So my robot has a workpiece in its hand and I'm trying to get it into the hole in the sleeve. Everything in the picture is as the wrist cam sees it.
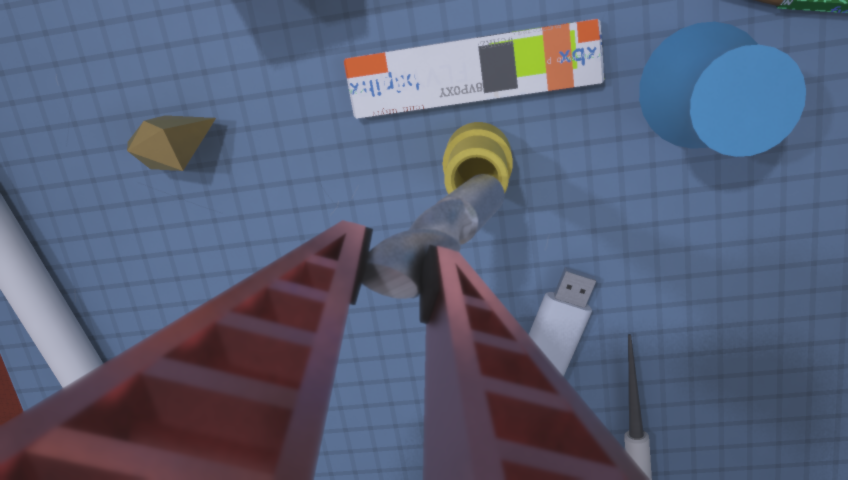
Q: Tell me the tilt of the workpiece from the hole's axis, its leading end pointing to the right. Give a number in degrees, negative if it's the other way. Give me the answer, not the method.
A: 11.7
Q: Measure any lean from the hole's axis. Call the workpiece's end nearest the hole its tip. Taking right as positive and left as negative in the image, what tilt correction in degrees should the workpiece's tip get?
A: -11.7°
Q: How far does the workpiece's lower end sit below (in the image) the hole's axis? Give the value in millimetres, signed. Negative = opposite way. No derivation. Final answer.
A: 2.0
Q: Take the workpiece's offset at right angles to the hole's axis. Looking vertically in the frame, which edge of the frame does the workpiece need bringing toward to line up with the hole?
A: The top edge
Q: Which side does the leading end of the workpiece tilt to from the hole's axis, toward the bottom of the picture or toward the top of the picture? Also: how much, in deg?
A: Down, 4.1°
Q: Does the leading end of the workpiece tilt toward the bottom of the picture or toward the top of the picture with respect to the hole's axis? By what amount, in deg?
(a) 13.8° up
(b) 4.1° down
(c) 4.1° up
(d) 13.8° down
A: b
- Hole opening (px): (476, 179)
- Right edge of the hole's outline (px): (498, 180)
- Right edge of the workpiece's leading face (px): (500, 194)
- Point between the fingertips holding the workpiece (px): (396, 251)
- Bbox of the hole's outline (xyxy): [454, 158, 498, 201]
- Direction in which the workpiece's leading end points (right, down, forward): [0.29, -0.25, 0.92]
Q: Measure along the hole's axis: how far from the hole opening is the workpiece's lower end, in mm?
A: Can't tell exactly when looking along the axis: roughly 0 to 19 mm. A look from the side would settle it.
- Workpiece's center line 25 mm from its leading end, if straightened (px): (484, 219)
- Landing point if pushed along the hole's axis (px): (484, 186)
